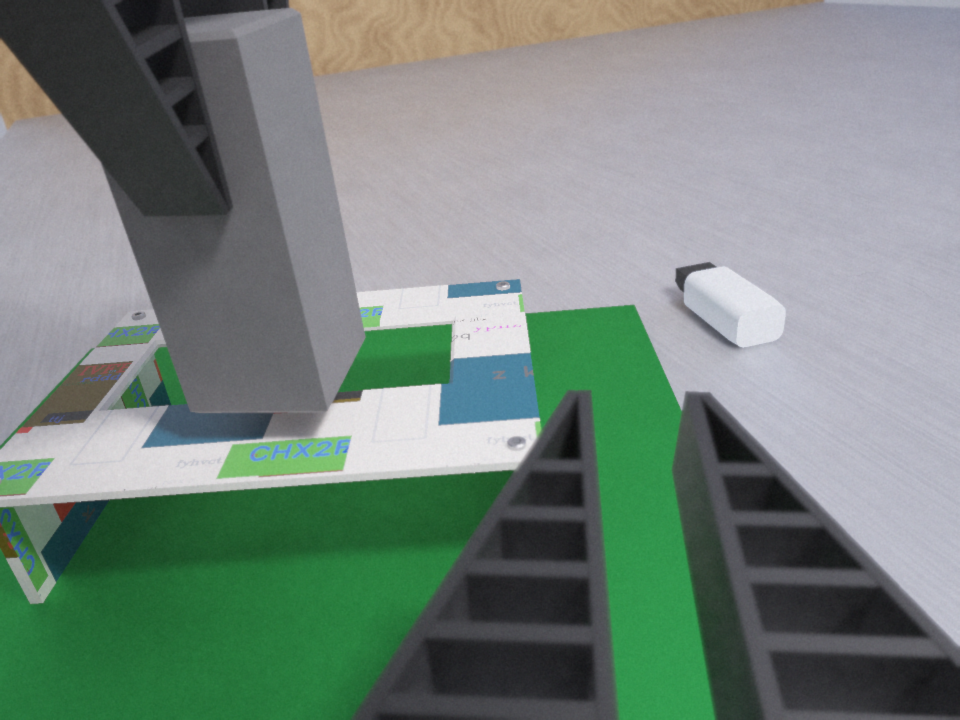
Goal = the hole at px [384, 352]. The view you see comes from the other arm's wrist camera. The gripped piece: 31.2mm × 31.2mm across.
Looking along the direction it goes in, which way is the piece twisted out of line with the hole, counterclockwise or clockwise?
It's twisted 8° clockwise out of line.

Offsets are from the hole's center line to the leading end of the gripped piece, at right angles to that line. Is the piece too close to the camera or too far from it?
Too close

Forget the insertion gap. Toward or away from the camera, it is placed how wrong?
Too much toward the camera

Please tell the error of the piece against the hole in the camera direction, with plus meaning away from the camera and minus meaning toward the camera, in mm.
-18.8 mm

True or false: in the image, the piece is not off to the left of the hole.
False

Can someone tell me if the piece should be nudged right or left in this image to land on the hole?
It should be nudged right.
